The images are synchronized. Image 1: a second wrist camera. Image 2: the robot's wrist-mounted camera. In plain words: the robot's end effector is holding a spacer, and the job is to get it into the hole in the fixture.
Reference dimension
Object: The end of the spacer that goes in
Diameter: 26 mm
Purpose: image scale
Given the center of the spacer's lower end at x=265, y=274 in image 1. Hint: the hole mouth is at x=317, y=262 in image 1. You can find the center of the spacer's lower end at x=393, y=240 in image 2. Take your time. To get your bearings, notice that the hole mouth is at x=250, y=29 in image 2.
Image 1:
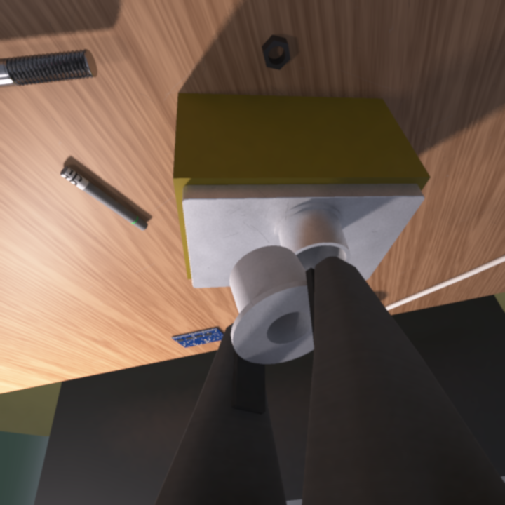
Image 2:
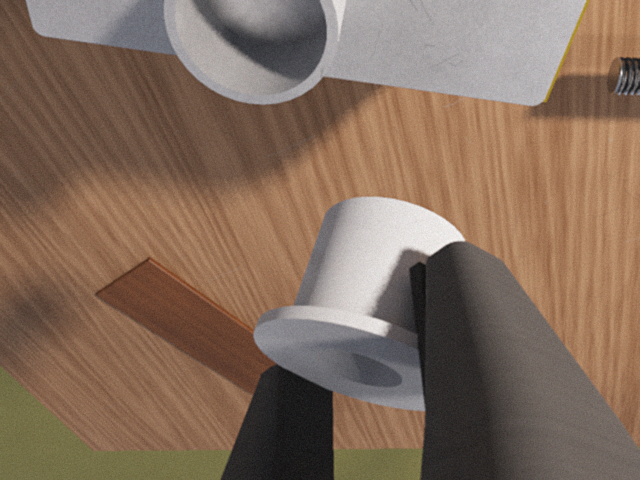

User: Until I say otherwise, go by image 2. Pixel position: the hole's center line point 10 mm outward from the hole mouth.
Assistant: x=238, y=58

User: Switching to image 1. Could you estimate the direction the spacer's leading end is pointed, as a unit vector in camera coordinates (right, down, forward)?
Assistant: [-0.27, -0.61, 0.75]

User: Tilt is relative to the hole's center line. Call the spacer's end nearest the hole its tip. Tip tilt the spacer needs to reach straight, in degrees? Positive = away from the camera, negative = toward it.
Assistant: -12°

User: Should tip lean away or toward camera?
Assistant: toward

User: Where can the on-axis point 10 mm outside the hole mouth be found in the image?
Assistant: x=322, y=281

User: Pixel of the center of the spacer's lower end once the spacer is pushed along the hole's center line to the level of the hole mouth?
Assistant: x=258, y=229

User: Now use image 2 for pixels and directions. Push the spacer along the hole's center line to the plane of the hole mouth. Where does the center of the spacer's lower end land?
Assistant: x=396, y=165

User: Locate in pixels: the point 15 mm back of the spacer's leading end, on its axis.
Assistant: x=372, y=316

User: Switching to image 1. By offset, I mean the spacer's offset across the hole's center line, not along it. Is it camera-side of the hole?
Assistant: Yes.

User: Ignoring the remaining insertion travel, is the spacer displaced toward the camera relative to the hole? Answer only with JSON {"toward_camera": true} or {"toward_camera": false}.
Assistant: {"toward_camera": true}

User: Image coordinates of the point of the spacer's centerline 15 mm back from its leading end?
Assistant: x=279, y=305

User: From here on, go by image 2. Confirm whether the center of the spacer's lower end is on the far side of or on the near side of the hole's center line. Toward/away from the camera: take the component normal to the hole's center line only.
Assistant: Far side

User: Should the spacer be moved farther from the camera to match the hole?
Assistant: No

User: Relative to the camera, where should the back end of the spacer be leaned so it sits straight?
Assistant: Toward the camera
